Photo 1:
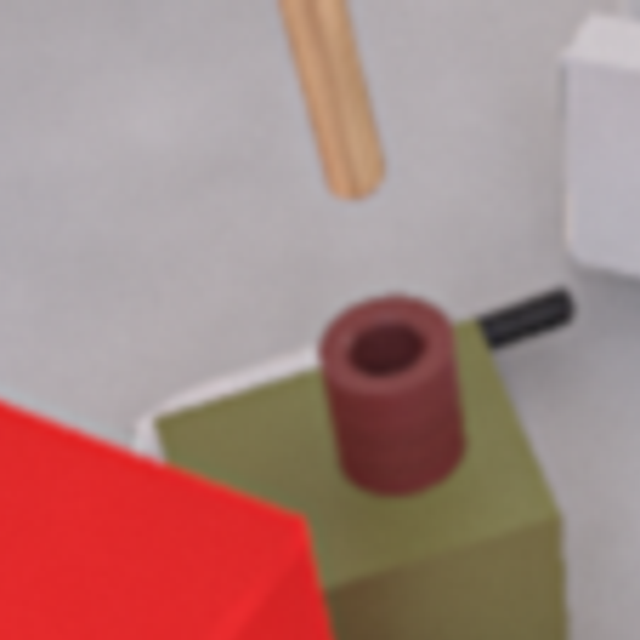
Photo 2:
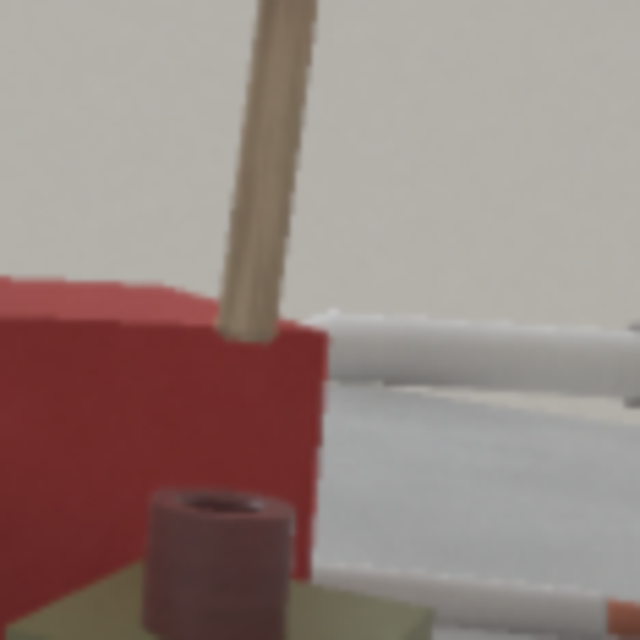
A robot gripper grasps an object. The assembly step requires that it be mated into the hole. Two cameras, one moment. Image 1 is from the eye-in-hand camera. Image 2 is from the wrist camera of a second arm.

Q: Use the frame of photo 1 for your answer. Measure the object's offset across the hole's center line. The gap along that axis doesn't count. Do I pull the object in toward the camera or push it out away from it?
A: Pull it in toward the camera, 0.8 mm.
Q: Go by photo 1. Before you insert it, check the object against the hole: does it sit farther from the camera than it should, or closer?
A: Farther
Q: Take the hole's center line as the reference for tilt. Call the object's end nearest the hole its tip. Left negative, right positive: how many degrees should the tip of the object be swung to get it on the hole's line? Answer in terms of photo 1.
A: -5°
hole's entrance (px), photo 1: (385, 343)
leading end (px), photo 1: (358, 185)
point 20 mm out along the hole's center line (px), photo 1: (351, 119)
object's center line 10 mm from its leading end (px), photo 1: (327, 63)
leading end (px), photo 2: (244, 340)
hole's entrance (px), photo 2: (222, 502)
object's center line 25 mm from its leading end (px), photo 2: (282, 48)
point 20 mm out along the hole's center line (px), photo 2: (240, 270)
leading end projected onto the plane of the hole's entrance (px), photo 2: (231, 504)
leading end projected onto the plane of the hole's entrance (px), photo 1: (382, 337)
